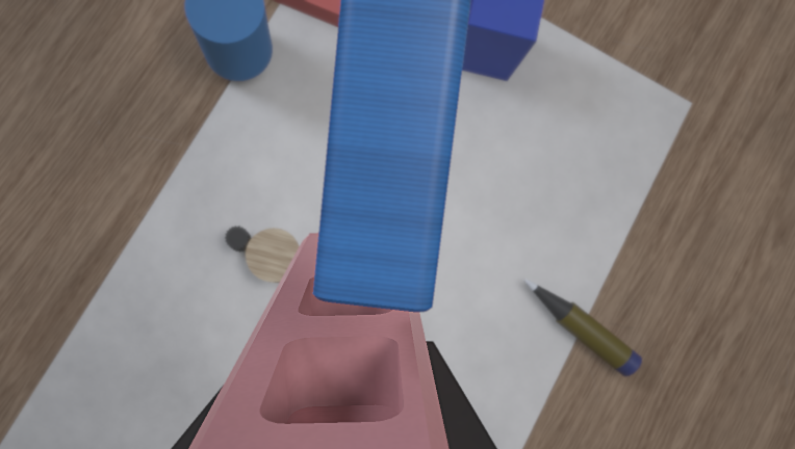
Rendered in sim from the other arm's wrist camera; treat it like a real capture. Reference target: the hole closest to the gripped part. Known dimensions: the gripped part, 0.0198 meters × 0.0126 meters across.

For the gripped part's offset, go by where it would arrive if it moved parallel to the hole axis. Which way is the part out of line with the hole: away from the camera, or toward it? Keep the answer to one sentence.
It is out of line away from the camera.

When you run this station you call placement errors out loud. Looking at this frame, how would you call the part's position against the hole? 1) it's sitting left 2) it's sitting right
2

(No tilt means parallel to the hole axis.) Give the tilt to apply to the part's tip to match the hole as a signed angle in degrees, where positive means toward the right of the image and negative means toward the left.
+7.9°

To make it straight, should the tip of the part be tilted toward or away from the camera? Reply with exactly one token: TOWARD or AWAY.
AWAY

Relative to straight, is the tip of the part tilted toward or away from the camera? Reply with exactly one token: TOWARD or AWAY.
TOWARD

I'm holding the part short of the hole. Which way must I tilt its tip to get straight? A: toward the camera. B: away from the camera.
B
